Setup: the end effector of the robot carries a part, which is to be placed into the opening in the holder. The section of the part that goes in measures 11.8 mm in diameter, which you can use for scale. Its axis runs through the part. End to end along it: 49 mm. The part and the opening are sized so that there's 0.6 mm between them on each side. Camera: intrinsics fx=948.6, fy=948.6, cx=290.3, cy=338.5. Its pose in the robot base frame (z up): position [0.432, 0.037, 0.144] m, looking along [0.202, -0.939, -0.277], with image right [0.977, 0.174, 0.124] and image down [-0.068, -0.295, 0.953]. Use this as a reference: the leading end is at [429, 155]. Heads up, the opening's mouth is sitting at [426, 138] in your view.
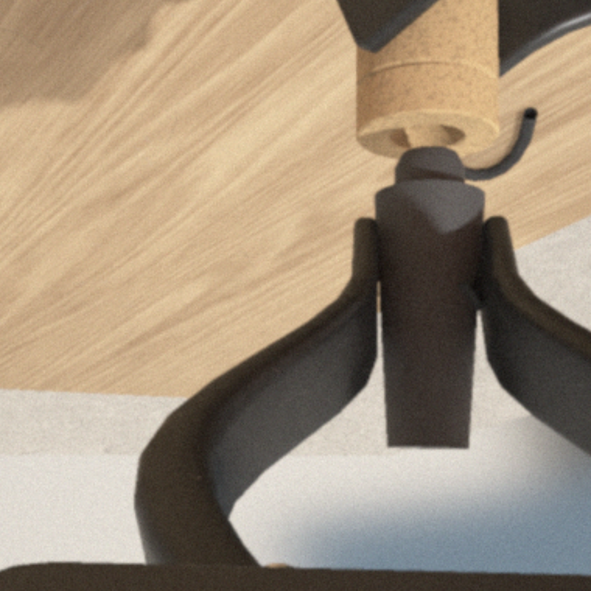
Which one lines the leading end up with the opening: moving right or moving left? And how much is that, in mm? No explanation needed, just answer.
left, 0.4 mm
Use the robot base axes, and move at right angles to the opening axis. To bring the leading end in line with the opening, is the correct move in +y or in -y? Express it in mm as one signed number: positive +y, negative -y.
-6.5
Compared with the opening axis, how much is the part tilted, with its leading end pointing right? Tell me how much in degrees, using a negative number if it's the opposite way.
1
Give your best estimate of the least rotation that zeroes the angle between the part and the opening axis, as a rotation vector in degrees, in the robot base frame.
[0, 1, 0]
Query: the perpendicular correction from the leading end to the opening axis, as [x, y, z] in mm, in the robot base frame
[1.8, -6.5, -0.9]
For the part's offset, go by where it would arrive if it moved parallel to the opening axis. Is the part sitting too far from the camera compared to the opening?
No
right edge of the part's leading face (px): [457, 154]
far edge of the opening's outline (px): [426, 150]
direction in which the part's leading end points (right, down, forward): [0.03, -0.99, 0.14]
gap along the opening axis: 5.4 mm
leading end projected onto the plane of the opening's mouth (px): [429, 124]
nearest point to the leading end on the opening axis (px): [426, 168]
